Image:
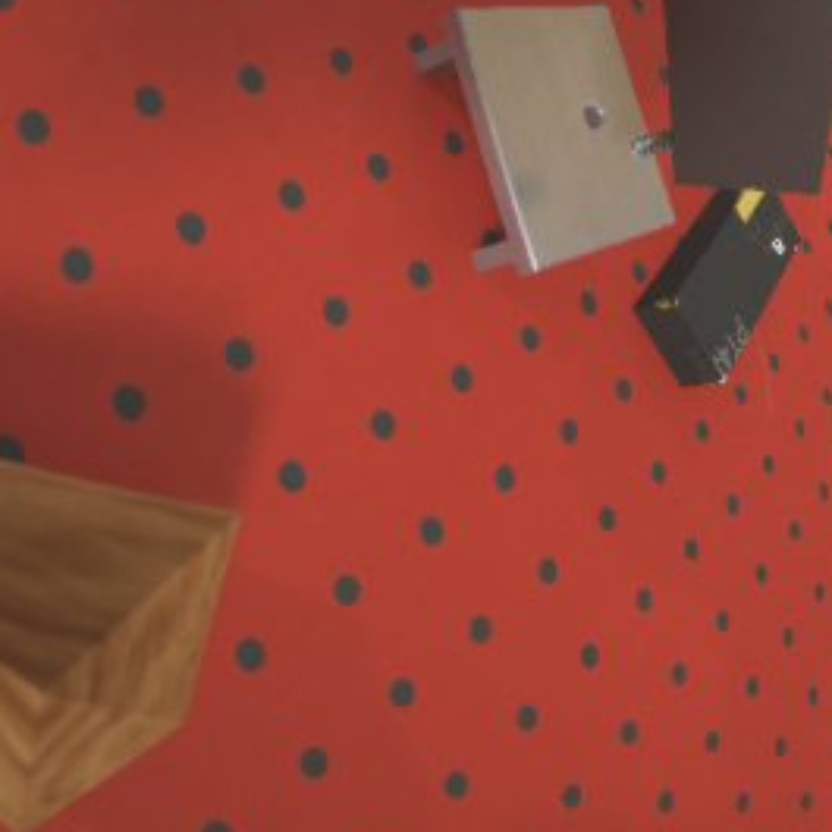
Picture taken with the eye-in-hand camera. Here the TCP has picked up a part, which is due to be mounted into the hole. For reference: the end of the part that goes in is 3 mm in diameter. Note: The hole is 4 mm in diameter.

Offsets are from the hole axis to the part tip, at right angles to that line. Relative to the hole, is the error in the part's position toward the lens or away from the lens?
Toward the lens
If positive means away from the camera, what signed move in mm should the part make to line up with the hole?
+6.6 mm
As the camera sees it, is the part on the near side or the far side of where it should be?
the near side
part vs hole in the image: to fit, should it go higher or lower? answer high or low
high
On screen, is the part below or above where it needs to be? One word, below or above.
below
